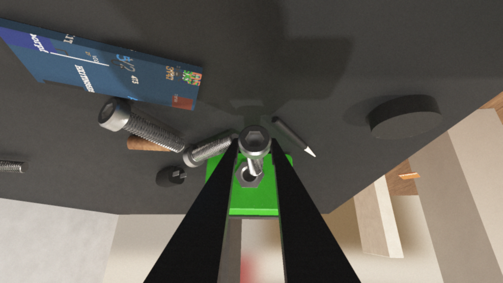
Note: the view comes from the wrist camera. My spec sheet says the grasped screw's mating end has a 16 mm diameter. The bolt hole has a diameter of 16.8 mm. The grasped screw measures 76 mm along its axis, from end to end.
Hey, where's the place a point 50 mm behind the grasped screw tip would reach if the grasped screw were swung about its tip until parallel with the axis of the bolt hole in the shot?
(257, 151)
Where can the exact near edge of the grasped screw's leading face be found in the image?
(254, 175)
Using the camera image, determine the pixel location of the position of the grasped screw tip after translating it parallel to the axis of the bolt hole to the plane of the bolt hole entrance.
(254, 175)
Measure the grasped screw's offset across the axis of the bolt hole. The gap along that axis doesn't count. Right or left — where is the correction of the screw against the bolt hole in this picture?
Left
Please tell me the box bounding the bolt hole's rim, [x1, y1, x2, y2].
[242, 167, 256, 181]
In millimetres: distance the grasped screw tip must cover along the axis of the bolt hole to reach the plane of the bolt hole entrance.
Can't tell exactly from this far: roughly 18 to 45 mm. A closer look would settle it.
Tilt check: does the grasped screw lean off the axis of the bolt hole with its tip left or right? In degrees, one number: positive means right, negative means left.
+2.3
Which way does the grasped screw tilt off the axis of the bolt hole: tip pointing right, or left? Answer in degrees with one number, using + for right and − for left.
+2.3
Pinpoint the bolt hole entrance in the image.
(249, 174)
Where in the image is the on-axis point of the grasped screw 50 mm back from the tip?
(254, 151)
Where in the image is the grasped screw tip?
(255, 168)
